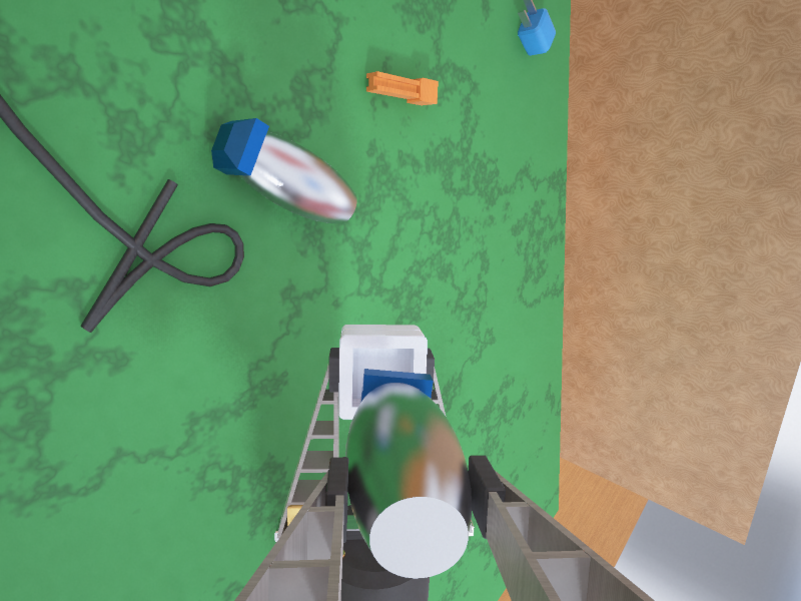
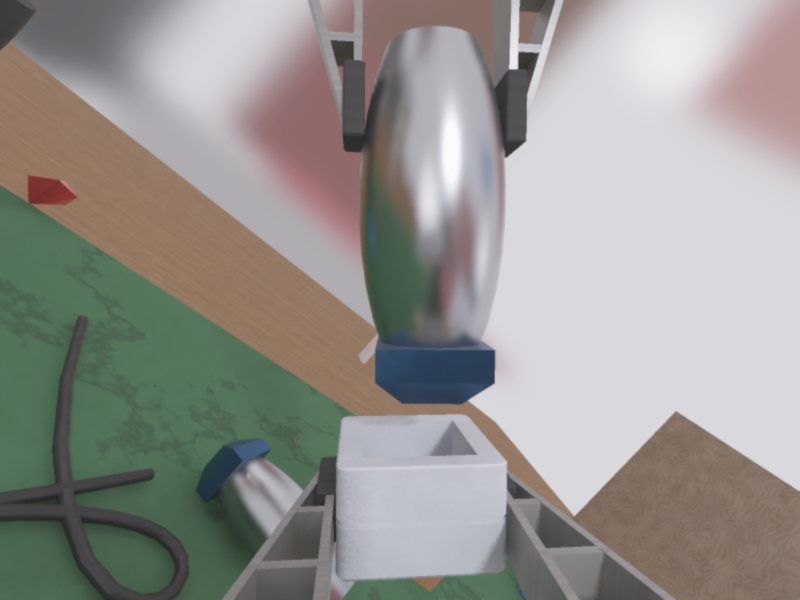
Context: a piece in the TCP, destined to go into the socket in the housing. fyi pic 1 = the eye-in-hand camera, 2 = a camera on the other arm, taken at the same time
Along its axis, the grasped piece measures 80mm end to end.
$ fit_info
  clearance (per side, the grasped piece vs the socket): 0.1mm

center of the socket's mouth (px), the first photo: (382,378)
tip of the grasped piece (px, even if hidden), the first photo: (392,396)
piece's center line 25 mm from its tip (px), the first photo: (397,424)
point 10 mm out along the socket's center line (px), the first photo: (384,386)
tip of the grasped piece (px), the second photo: (429,396)
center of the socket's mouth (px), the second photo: (413,436)
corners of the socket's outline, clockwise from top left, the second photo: (361,421), (452,420), (477,454), (362,457)
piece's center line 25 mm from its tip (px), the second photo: (430,290)
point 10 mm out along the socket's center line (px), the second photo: (413,396)
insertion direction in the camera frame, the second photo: [-0.01, 1.00, 0.02]
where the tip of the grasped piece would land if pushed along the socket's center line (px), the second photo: (429,442)
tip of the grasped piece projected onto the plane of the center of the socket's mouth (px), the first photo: (390,387)
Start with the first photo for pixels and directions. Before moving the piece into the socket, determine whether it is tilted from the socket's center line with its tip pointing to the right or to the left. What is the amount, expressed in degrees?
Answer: right, 1 deg
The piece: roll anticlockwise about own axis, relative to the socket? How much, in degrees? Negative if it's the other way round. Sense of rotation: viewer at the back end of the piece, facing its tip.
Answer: -5
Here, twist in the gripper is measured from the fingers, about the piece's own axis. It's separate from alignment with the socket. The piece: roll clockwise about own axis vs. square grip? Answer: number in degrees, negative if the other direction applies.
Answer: 5
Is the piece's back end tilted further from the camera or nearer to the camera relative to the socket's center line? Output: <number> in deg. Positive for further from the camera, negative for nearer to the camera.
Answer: 1
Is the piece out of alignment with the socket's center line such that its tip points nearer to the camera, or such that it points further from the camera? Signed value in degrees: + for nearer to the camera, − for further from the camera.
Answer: 1
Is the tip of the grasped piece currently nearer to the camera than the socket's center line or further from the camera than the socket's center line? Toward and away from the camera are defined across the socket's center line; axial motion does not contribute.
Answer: further
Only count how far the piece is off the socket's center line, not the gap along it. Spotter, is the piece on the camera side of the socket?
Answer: No
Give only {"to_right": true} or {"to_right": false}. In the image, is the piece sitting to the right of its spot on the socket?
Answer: {"to_right": true}
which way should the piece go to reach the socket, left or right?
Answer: left
